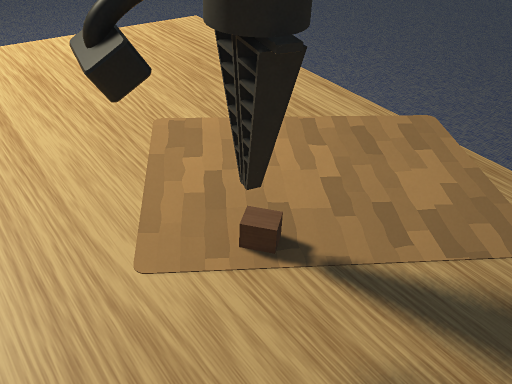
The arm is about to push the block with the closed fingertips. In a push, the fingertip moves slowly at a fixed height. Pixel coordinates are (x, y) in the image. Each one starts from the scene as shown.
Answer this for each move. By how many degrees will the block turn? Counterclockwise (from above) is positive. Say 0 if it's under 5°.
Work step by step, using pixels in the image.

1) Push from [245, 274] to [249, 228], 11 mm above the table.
Center of mass: [261, 229]
Looking along the push, its line passes 9 mm left of the center of mass.
Pushing on the left turns it clockwise.
Answer: -52

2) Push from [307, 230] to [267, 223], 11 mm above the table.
Center of mass: [261, 229]
Looking along the push, its line passes 10 mm right of the center of mass.
Pushing on the right turns it counterclockwise.
Answer: 41
